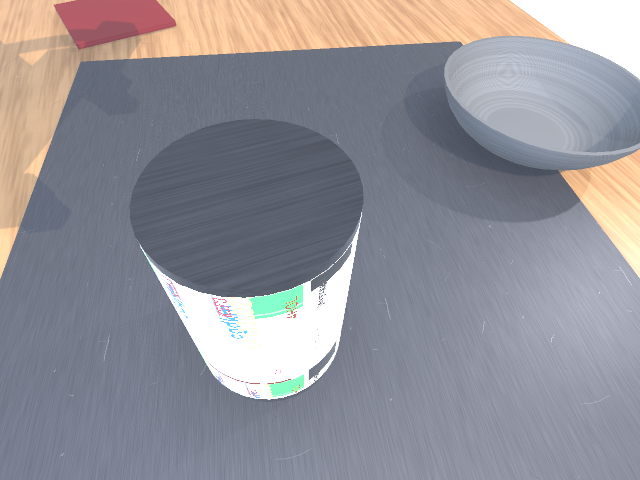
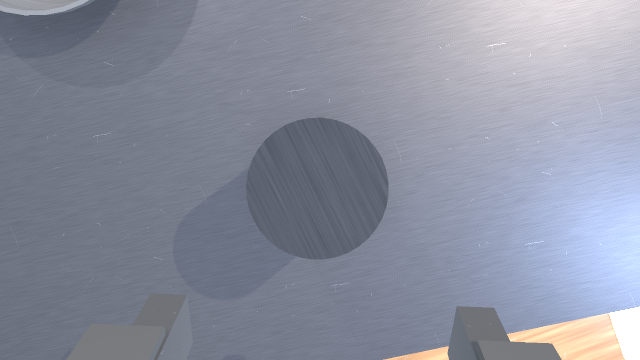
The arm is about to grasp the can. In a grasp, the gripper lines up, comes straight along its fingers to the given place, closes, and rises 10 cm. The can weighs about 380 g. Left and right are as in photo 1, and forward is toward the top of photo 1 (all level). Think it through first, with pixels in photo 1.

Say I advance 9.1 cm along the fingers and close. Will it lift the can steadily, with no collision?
Open fingertips: (178, 361) and (248, 139)
Their height above the table: 9.4 cm
Way in: clear.
The fingers overlap it by 2.1 cm from their tips.
Width at the pads: 7.3 cm
Once gripped, the pads press on it about 5° from head-on.
Weight: about 380 g
Center of mass: (263, 278)
The pads can hold that.
Answer: Yes
